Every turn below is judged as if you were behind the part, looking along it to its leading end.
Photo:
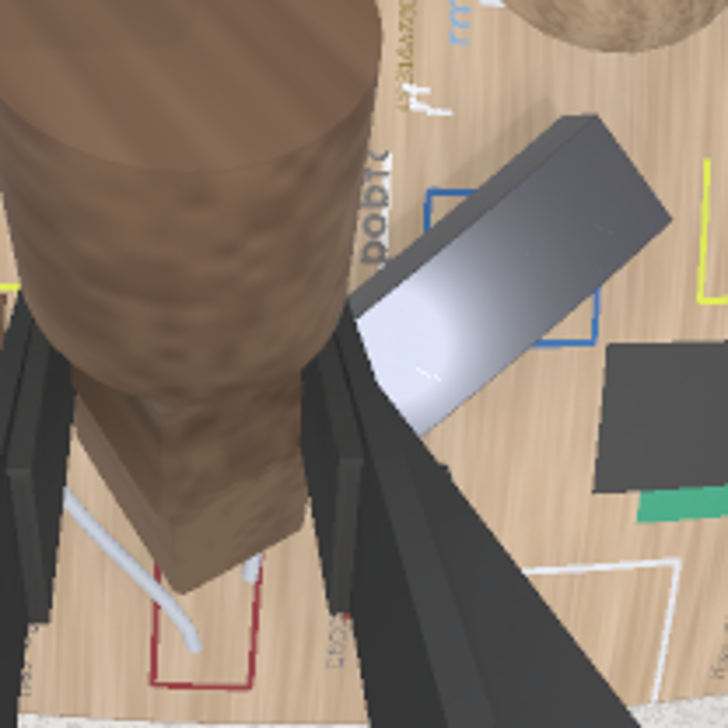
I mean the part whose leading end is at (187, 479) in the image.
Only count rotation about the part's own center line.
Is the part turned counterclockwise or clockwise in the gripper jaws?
Counterclockwise

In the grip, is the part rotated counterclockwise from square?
Yes

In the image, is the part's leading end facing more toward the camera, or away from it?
Away
